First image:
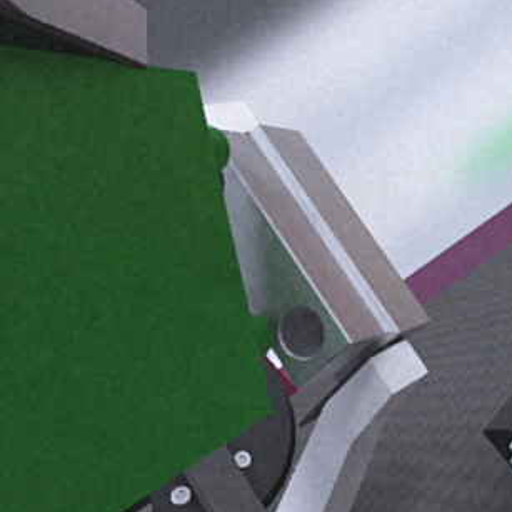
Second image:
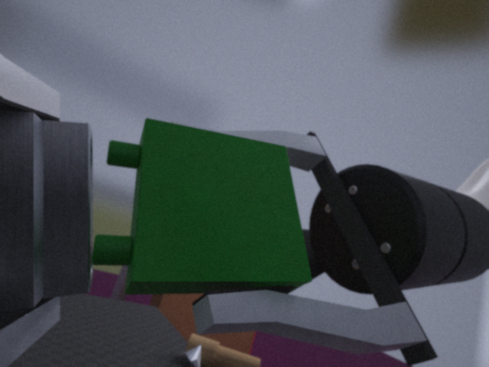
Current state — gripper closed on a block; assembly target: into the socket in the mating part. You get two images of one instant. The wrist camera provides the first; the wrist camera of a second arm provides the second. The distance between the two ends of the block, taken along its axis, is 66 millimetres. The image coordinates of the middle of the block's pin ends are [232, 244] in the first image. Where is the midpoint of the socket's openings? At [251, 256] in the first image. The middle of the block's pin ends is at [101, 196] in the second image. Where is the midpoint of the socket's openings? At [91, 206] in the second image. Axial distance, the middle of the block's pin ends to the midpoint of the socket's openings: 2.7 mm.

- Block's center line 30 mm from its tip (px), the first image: [82, 279]
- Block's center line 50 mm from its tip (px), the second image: [250, 211]
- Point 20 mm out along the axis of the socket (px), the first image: [157, 265]
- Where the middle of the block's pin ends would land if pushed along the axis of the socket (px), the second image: [91, 196]

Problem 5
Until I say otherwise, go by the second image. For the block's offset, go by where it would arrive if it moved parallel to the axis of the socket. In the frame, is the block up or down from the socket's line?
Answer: It's up from the line in the frame.

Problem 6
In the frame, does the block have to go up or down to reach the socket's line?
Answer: It has to go down in the frame.
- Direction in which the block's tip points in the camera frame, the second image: [-0.91, -0.13, -0.40]

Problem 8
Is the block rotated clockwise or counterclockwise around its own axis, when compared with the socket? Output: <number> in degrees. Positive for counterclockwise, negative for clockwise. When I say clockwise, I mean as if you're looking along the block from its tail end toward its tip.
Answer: -29

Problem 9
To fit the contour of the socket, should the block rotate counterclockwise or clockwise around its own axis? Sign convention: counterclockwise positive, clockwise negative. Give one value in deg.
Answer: 29

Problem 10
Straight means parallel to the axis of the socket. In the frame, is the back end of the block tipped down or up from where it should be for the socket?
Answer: down

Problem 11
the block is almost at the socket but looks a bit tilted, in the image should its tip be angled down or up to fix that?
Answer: its tip should be angled down.
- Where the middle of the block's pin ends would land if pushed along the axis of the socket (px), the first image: [243, 243]

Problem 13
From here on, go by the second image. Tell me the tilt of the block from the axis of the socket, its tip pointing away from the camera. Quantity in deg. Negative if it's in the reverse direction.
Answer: -1

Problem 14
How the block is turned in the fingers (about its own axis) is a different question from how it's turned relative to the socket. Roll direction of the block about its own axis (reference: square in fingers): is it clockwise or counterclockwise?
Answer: Counterclockwise

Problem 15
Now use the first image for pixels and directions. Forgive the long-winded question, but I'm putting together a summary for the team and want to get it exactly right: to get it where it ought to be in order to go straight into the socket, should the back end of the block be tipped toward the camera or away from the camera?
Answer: Away
